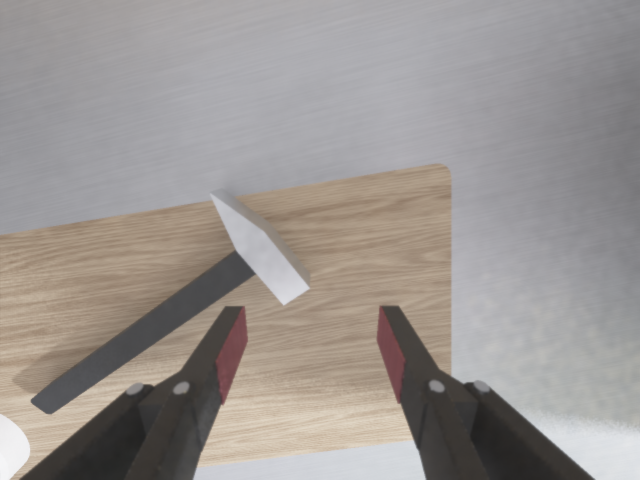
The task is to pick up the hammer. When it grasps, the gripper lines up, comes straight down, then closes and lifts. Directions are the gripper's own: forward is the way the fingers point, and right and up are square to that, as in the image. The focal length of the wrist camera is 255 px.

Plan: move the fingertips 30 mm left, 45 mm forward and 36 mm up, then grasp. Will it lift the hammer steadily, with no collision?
Yes.
